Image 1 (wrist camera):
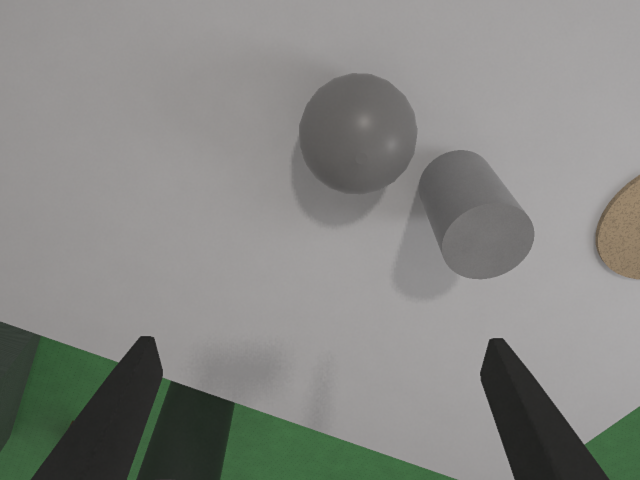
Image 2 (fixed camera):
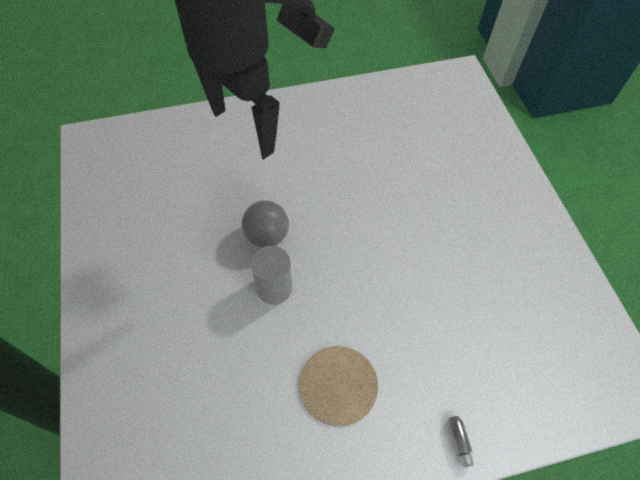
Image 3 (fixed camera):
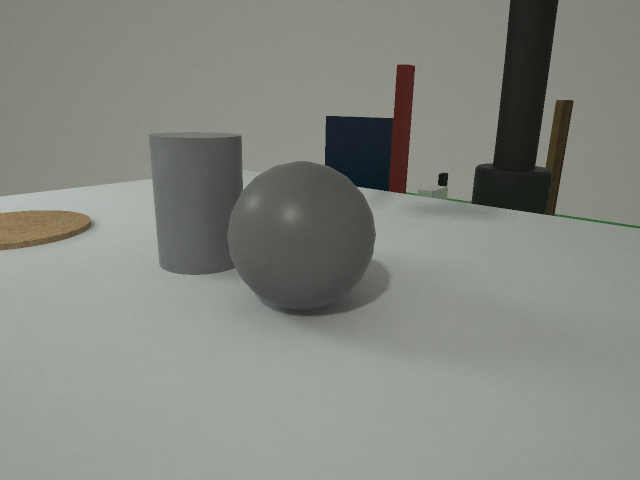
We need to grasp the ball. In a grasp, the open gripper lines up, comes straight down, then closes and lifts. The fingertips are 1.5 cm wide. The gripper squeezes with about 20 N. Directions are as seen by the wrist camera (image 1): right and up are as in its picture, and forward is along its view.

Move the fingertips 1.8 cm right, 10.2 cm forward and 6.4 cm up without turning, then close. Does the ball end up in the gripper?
No
